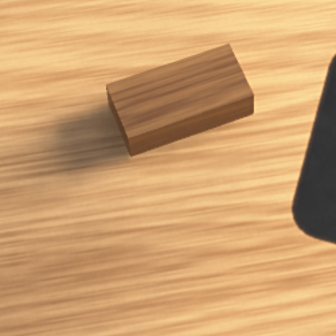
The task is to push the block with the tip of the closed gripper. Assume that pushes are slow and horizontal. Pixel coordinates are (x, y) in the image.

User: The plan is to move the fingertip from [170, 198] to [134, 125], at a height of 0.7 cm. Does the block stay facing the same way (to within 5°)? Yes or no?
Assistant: No
